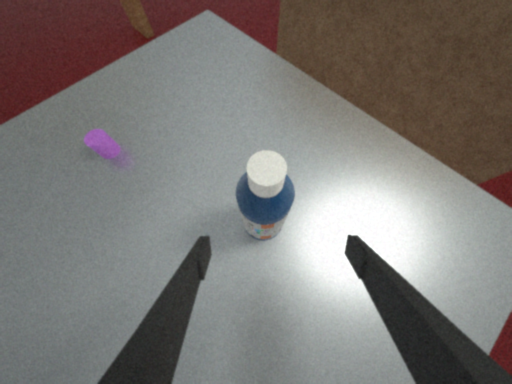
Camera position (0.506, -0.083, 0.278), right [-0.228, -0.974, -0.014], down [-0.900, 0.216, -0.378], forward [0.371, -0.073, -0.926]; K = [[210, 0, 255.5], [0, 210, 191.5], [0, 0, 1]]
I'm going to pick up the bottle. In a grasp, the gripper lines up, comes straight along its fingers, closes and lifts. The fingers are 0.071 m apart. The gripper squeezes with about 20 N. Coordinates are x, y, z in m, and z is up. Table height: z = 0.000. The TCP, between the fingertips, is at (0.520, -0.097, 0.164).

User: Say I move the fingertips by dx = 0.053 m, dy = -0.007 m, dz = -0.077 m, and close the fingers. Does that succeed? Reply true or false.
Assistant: true

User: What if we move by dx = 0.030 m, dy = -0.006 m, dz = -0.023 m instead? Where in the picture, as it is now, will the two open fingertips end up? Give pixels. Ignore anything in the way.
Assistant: (219, 204) and (323, 203)

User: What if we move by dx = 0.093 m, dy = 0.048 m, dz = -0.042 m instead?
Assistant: (150, 158) and (232, 157)
